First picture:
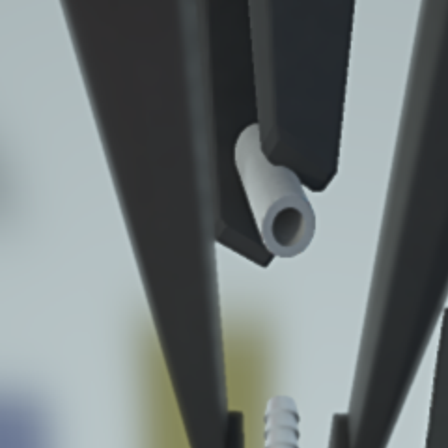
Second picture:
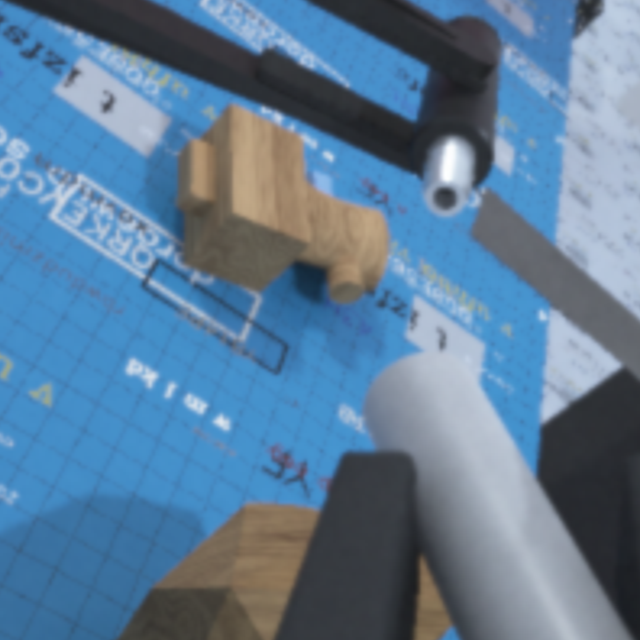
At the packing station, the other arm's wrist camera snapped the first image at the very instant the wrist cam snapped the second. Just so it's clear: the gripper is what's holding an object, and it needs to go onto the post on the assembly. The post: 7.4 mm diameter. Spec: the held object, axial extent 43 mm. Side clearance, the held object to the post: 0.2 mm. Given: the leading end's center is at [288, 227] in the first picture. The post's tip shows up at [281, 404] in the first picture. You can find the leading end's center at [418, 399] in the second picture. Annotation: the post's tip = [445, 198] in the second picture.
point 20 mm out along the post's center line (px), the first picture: [281, 321]
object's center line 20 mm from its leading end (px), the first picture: [273, 191]
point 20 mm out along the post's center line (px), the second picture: [435, 266]
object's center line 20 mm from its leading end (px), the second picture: [483, 524]
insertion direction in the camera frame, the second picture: [0.01, -0.46, 0.89]
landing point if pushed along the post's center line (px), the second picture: [446, 210]
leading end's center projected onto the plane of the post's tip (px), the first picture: [289, 407]

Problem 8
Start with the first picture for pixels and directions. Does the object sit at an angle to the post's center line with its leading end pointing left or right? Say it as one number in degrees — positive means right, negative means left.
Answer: +10

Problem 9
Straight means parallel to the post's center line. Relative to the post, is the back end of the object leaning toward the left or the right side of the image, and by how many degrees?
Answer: Toward the left side, 10 degrees

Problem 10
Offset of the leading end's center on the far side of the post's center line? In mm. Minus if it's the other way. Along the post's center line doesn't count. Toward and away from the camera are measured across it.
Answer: +1.1

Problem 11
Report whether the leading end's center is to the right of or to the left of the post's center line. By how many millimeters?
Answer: 1.6 mm right

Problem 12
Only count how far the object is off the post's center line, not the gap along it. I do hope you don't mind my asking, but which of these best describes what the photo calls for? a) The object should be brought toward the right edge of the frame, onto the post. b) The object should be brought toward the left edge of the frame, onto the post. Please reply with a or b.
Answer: b

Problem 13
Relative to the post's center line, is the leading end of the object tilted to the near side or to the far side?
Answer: near side

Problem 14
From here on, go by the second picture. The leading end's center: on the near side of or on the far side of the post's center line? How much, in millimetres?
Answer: 1.9 mm to the far side
